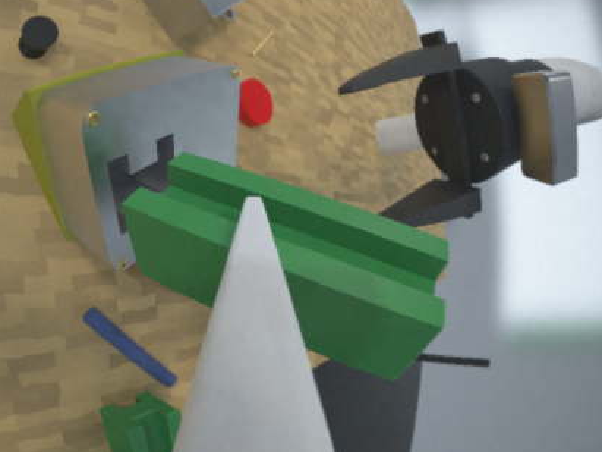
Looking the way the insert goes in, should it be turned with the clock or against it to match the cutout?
With it
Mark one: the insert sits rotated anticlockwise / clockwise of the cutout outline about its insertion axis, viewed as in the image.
anticlockwise
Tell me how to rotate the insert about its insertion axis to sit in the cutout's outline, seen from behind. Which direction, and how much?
Clockwise, 5.2 degrees
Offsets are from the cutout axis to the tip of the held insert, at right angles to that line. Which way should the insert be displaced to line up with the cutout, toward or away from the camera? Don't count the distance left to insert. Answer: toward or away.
away
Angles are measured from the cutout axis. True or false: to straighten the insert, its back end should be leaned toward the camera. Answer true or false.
true
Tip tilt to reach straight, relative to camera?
8.1° away from the camera.
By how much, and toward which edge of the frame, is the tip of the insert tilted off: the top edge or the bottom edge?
5.8° toward the bottom edge
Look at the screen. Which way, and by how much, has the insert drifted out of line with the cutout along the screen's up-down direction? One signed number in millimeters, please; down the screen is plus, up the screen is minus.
+8.6 mm
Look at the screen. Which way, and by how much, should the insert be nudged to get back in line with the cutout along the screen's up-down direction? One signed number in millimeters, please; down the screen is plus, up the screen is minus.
-8.6 mm
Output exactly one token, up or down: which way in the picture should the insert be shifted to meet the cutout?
up
